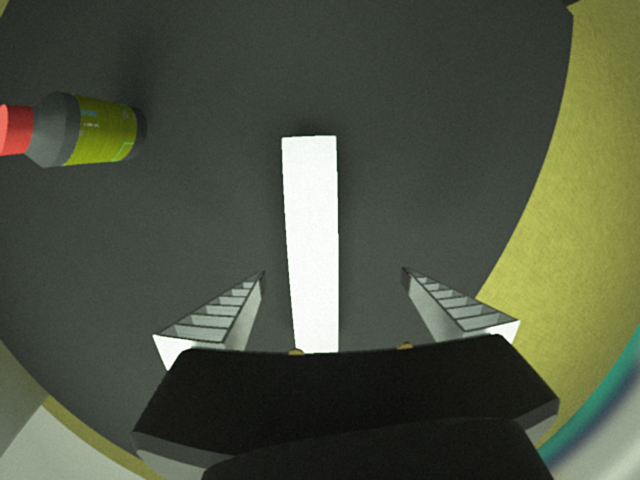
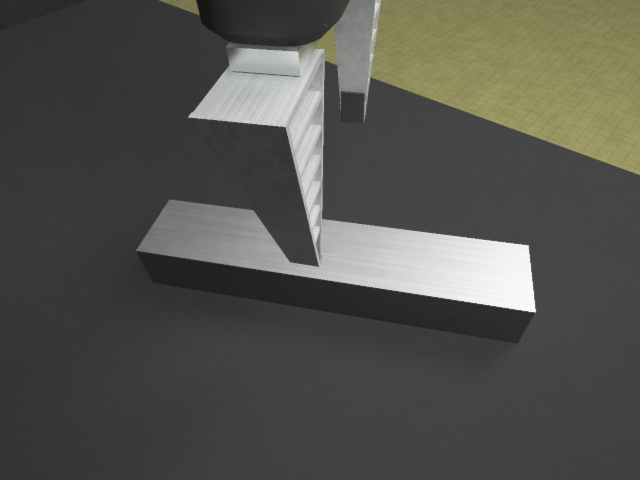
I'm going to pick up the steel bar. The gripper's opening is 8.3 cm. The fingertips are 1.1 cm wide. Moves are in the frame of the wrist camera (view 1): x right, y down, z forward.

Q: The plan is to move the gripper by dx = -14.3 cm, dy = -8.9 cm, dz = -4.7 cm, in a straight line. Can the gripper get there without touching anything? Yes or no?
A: No

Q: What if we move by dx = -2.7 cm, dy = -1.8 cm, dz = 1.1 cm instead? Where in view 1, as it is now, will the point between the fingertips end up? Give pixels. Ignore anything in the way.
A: (291, 246)

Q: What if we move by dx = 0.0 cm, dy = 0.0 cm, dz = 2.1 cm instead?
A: (332, 272)

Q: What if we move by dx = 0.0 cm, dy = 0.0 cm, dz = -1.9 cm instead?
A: (336, 282)

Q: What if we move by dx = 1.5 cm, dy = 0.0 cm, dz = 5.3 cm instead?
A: (349, 267)

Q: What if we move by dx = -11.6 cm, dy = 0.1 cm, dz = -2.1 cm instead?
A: (145, 277)

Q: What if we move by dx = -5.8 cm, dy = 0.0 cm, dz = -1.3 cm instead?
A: (233, 279)

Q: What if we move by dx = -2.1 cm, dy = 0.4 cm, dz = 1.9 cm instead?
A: (301, 279)
